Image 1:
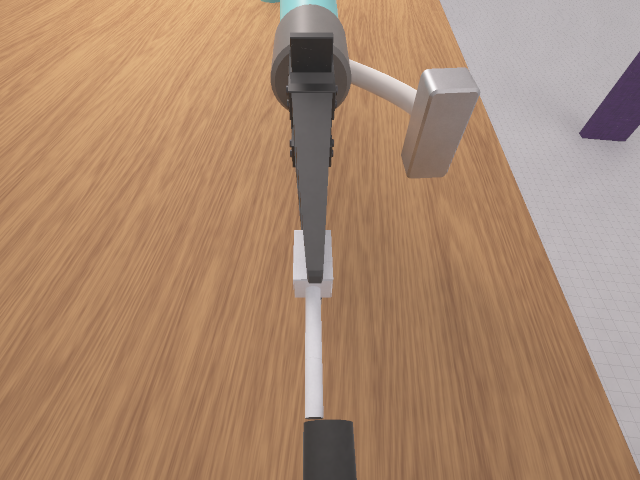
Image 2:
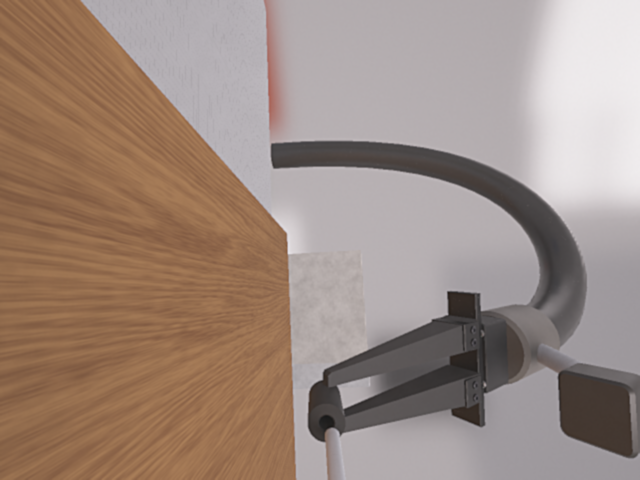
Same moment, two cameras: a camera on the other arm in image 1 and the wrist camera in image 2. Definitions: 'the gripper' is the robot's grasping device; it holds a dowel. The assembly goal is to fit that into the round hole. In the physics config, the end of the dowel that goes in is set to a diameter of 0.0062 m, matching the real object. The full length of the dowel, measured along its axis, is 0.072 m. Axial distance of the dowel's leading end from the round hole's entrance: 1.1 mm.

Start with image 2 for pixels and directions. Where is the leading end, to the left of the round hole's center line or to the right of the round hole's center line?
Right
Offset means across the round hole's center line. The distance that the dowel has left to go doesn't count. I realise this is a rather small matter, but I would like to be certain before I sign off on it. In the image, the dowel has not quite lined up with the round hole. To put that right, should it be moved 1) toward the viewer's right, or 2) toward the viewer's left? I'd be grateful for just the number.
2
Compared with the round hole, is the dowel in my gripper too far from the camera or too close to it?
It's too far from the camera.
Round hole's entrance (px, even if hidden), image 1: (328, 422)
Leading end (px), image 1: (314, 418)
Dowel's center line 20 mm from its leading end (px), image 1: (313, 356)
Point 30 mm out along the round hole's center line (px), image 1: (325, 335)
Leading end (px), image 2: (332, 435)
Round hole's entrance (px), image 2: (326, 423)
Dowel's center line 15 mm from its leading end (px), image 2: (334, 456)
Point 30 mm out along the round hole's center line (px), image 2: (329, 467)
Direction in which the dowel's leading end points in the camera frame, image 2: [0.00, 0.03, 1.00]
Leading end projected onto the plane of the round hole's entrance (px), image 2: (332, 434)
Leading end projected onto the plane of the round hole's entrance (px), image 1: (314, 422)
